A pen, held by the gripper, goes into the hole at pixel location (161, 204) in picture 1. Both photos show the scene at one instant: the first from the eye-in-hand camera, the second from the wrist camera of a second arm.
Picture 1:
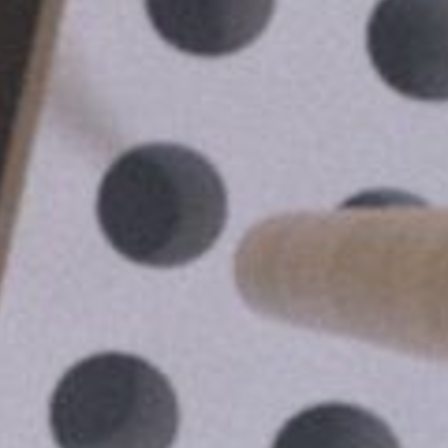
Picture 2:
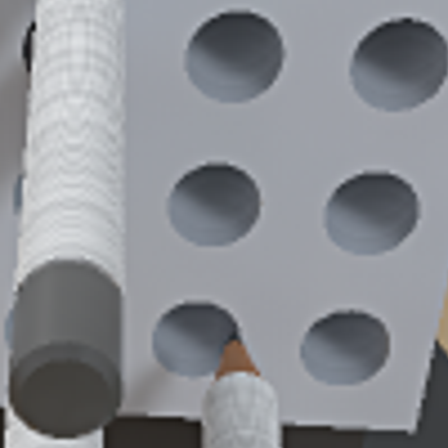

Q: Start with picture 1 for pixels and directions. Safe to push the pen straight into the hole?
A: No. Shift the pen 6.6 mm to the left and 5.3 mm toward the top of the picture. Then slide it straight in.
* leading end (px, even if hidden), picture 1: [255, 264]
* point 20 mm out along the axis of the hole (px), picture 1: [193, 202]
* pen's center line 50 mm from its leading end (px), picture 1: [393, 279]
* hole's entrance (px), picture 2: [195, 340]
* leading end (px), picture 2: [233, 333]
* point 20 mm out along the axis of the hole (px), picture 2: [199, 422]
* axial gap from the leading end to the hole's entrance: 10.4 mm
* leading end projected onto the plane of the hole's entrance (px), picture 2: [230, 292]
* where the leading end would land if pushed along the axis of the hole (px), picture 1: [235, 262]
